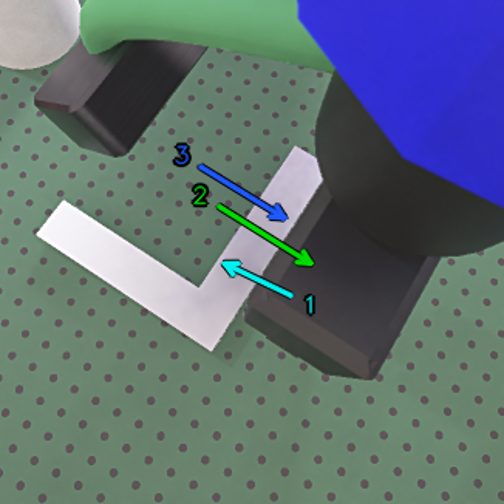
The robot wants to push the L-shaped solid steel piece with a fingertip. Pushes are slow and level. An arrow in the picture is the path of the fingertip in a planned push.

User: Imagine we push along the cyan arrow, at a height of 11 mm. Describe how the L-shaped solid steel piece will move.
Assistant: It slides along with almost no turn.
